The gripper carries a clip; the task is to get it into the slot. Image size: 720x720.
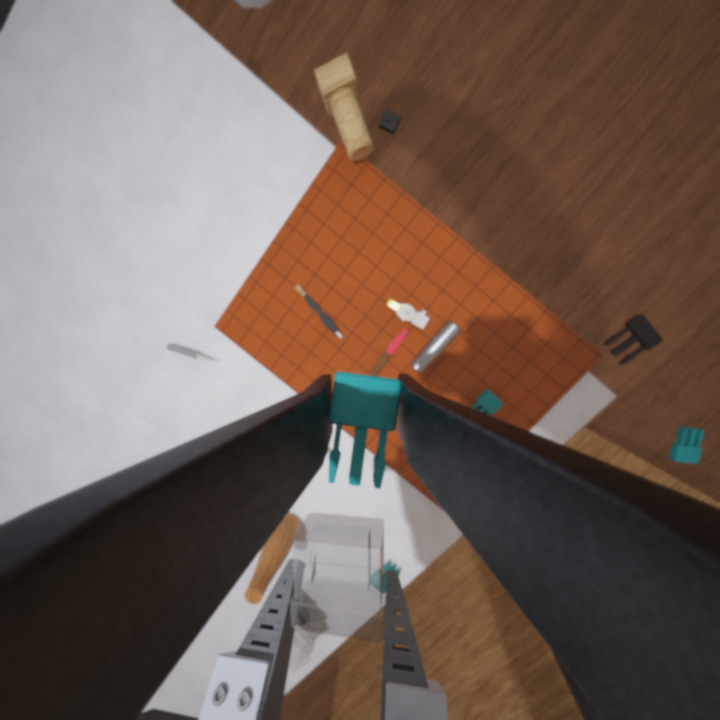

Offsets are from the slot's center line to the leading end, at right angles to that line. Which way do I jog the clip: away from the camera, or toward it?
away
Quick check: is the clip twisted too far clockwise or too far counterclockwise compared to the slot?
counterclockwise
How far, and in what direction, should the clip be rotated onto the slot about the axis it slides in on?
11 degrees clockwise
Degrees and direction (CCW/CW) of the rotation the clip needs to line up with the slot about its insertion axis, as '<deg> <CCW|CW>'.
11 CW
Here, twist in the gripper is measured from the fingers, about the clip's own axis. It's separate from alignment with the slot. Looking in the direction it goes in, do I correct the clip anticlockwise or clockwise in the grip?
clockwise
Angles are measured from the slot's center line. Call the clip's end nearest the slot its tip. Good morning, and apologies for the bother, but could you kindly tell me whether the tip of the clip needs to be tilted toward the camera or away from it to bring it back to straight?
Away
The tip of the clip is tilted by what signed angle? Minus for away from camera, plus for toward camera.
+6°
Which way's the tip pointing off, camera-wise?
Toward the camera.
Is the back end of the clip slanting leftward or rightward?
It slants rightward.
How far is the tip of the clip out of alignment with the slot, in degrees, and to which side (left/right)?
8 degrees, left
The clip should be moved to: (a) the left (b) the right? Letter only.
a
